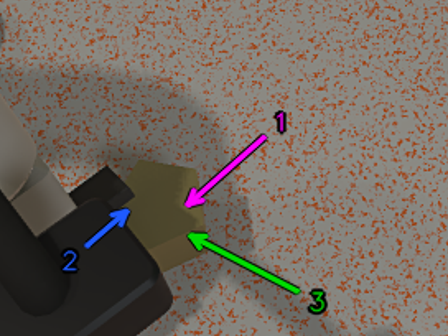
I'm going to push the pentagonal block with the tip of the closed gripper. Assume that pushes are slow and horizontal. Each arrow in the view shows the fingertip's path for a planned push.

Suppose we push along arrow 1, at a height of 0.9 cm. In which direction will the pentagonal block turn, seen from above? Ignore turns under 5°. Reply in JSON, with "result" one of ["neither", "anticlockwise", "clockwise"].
{"result": "neither"}
